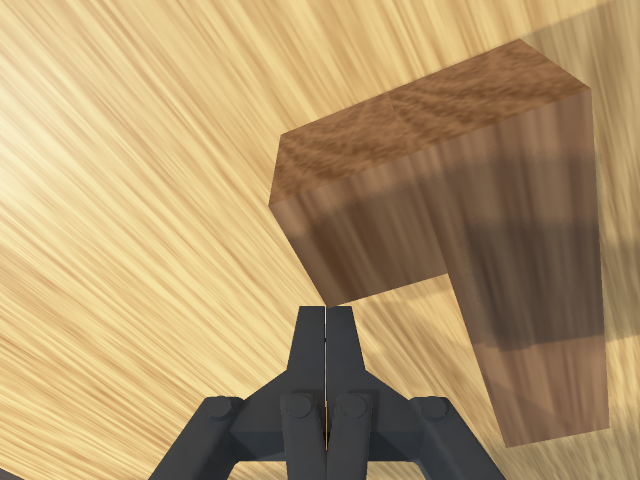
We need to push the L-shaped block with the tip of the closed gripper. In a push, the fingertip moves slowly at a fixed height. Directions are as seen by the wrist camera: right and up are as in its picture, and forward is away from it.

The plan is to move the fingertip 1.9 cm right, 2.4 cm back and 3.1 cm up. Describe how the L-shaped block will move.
It slides, and turns clockwise by about 30° (seen from above).

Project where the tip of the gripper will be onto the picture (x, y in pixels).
(424, 185)

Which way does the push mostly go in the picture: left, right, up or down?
up

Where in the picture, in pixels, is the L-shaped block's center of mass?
(483, 264)

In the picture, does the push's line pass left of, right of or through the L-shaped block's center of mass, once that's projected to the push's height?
Left of it
